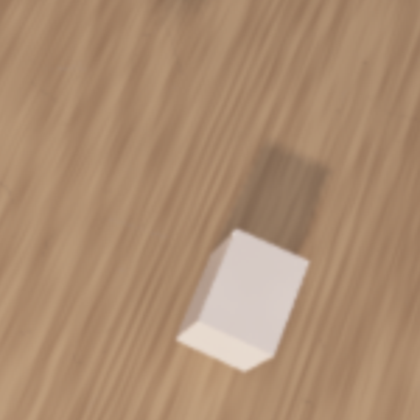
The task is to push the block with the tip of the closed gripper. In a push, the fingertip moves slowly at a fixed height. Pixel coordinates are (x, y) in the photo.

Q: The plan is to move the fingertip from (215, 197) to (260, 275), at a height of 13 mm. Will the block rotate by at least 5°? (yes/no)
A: yes
